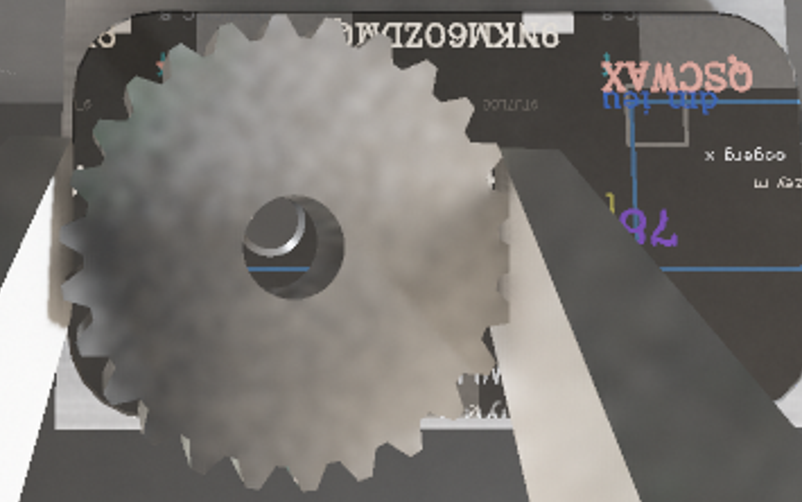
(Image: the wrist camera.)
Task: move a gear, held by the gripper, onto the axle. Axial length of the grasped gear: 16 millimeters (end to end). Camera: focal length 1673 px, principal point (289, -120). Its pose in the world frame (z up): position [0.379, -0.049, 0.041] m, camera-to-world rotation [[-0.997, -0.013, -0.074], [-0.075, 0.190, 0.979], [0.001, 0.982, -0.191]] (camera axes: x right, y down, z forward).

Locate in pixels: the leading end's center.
(272, 241)
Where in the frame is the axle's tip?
(270, 220)
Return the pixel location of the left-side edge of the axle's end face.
(242, 220)
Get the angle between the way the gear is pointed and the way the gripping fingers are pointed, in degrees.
22.0
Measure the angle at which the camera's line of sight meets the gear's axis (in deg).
5.8
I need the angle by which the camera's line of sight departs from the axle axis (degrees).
0.6
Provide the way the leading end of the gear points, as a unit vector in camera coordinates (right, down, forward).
[-0.11, 0.19, 0.98]
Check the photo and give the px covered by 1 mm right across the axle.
11.4
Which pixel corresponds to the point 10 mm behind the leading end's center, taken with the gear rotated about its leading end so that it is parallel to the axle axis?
(273, 244)
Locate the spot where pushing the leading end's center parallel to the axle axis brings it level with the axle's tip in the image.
(271, 238)
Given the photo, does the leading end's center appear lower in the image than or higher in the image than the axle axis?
lower
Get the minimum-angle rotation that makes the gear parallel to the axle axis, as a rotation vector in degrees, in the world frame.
[0, 0, 5]
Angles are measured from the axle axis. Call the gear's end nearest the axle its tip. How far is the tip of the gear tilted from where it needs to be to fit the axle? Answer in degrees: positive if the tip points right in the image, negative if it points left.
-5.3°
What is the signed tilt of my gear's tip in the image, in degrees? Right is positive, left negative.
-5.3°
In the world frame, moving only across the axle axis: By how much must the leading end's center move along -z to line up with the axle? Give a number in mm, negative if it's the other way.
1.5
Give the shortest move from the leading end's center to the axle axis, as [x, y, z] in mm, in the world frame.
[0.1, 0.0, -1.5]
